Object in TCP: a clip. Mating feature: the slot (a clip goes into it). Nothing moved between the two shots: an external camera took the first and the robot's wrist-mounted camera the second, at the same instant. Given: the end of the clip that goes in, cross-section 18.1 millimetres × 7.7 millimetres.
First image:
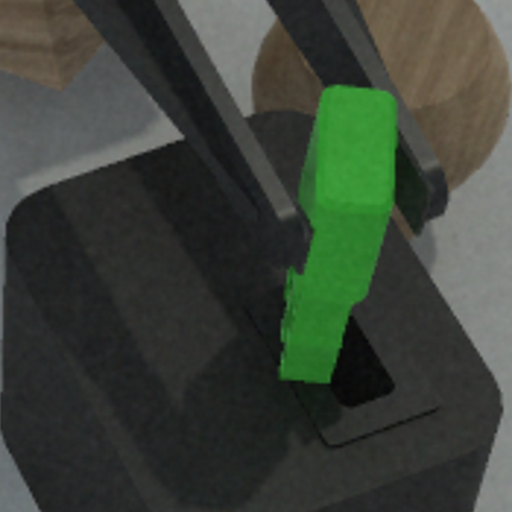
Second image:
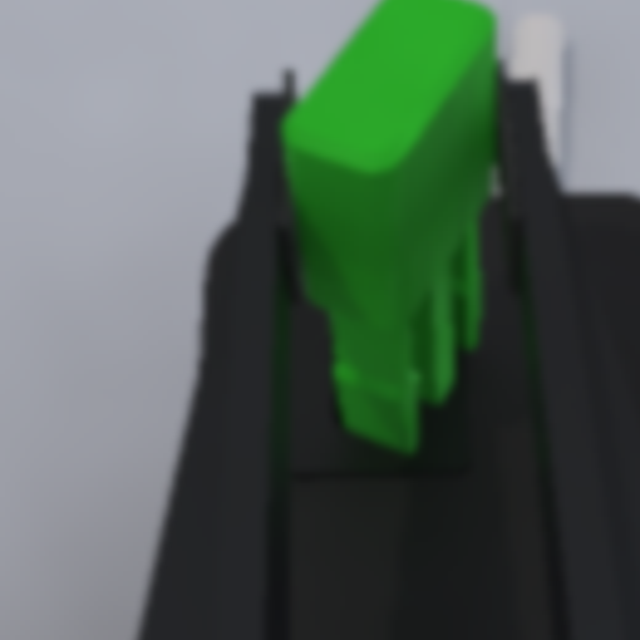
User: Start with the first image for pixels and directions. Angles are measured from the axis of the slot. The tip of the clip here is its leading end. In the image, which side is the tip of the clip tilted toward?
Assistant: Left
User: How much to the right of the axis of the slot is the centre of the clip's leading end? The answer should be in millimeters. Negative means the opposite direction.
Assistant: -5.6
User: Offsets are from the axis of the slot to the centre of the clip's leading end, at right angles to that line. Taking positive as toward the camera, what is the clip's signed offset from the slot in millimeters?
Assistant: -1.1 mm
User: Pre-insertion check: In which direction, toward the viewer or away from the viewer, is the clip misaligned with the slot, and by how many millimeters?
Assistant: Away from the viewer, 1.1 mm
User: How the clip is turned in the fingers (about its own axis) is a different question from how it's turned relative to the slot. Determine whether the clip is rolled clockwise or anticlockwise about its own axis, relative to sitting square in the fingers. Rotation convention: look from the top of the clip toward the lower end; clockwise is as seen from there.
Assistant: Clockwise
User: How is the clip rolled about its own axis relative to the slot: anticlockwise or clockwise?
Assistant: Clockwise
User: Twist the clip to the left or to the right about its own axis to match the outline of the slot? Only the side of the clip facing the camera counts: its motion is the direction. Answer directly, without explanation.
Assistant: Right
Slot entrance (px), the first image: [341, 351]
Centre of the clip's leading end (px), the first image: [306, 336]
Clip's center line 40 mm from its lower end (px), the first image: [350, 172]
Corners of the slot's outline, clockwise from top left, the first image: [284, 312], [339, 293], [399, 390], [344, 411]
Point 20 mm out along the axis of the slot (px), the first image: [357, 272]
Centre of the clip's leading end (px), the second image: [413, 382]
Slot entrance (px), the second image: [375, 353]
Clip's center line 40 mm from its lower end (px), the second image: [395, 114]
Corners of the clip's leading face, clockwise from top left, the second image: [415, 314], [479, 338], [410, 454], [344, 426]
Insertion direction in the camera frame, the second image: [-0.02, 0.68, 0.74]
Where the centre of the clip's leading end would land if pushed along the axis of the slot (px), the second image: [413, 385]
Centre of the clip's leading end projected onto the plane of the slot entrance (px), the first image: [305, 338]
